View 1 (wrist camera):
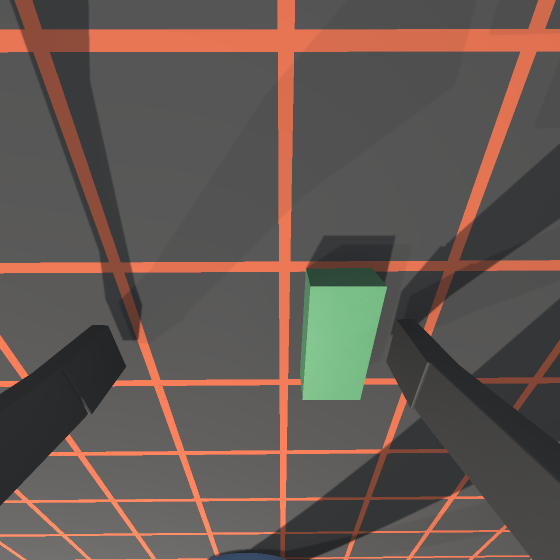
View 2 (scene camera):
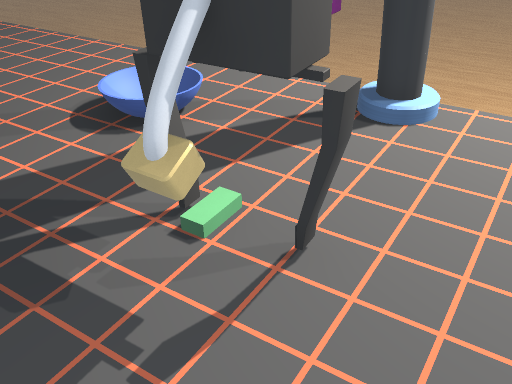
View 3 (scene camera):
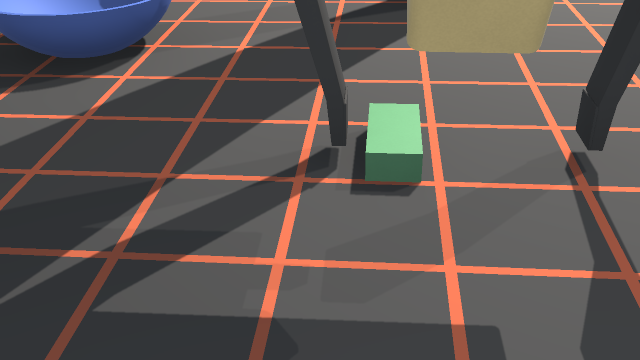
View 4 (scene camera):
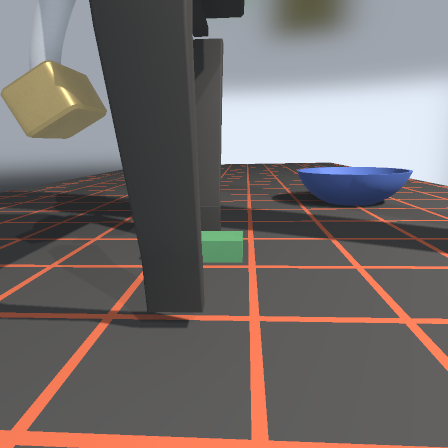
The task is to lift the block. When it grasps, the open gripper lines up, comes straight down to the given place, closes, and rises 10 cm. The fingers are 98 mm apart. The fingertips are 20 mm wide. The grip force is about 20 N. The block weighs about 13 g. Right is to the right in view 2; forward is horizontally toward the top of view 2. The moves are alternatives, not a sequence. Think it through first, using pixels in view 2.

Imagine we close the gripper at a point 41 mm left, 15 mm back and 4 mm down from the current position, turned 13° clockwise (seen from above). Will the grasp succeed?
Open fingertips: (149, 212) and (233, 267)
Their height above the table: 3 mm
Way in: clear.
The fingers overlap it by 9 mm from their tips.
They meet a corner or a slope.
That's too steep for friction to hold.
Answer: No

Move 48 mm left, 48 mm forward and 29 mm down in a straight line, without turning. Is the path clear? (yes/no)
Path of the gripper's tip: (243, 220) to (191, 216)
Height above the table: 7 mm to -22 mm
After 19 mm, a finger hits the table at (172, 207).
Answer: no

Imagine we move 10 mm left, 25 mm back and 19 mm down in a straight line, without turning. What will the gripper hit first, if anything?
Path of the gripper's tip: (243, 220) to (229, 261)
Height above the table: 7 mm to -12 mm
After 13 mm, a finger hits the table at (178, 223).
Answer: The table

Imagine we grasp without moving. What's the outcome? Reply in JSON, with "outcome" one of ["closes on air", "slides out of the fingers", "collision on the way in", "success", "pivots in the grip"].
Open fingertips: (192, 202) and (301, 240)
Their height above the table: 7 mm
Way in: clear.
The fingers overlap it by 5 mm from their tips.
Width at the pads: 21 mm
Once gripped, the pads press on it head-on.
Weight: about 13 g
Center of mass: (212, 211), 1 mm horizontally from the middle of where it's gripped
The pads can hold that.
Answer: {"outcome": "success"}

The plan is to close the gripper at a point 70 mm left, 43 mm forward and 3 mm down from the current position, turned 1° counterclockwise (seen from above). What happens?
Open fingertips: (118, 180) and (208, 210)
Their height above the table: 5 mm
Way in: a finger hits the block at (215, 197).
Answer: A finger hits the block on the way in.

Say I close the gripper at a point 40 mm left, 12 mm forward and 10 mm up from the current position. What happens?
Open fingertips: (143, 185) and (245, 220)
Their height above the table: 17 mm
Way in: clear.
Between the pads: nothing. They close 4 mm short of it.
Answer: The fingers miss it, and close on air.

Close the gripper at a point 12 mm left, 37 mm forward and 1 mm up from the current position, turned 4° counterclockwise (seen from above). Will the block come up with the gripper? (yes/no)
Open fingertips: (181, 179) and (284, 207)
Their height above the table: 9 mm
Way in: clear.
The fingers overlap it by 4 mm from their tips.
Width at the pads: 22 mm
Once gripped, the pads press on it head-on.
Weight: about 13 g
Center of mass: (212, 211), 22 mm horizontally from the middle of where it's gripped
The pads can hold that.
Answer: yes
